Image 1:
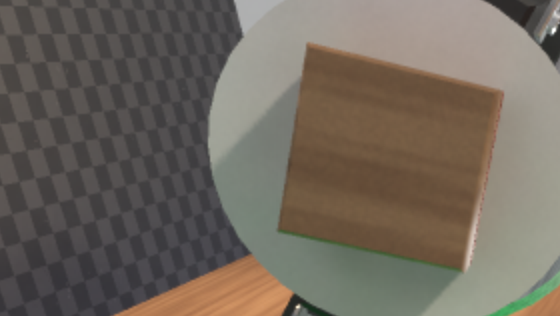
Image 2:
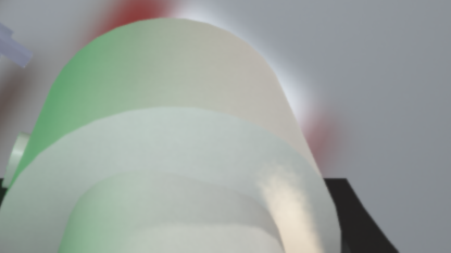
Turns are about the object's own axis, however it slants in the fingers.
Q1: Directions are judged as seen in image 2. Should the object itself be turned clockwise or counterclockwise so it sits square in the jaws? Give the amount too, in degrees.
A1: counterclockwise, 17.8 deg
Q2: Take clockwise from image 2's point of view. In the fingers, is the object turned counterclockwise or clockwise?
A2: clockwise
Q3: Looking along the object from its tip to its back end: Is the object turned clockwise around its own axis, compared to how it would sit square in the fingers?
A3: no
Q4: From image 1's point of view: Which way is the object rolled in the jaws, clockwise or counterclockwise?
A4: counterclockwise
